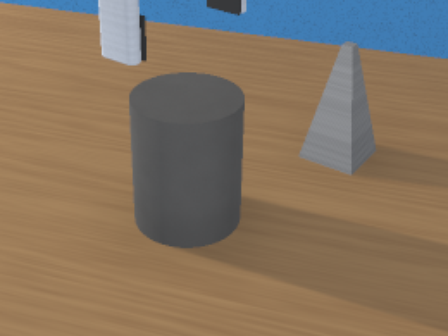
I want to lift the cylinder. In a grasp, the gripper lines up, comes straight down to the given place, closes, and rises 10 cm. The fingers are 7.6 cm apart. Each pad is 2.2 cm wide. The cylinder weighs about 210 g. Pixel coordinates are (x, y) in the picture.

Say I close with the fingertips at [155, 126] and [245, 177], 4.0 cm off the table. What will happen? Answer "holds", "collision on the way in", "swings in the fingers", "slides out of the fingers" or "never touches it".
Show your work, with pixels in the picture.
Way in: clear.
The fingers overlap it by 3.7 cm from their tips.
Width at the pads: 6.0 cm
Once gripped, the pads press on it head-on.
Weight: about 210 g
Center of mass: [187, 158], 0.9 cm horizontally from the middle of where it's gripped
The pads can hold that.
Answer: holds
